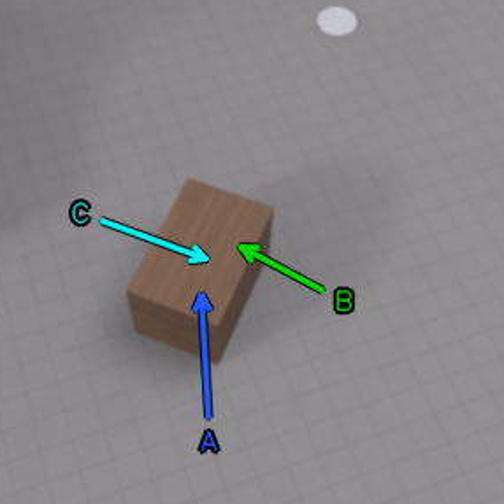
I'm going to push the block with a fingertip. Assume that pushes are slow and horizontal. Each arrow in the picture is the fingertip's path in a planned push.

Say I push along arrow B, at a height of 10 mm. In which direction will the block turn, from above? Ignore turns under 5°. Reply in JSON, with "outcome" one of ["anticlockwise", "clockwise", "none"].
{"outcome": "anticlockwise"}
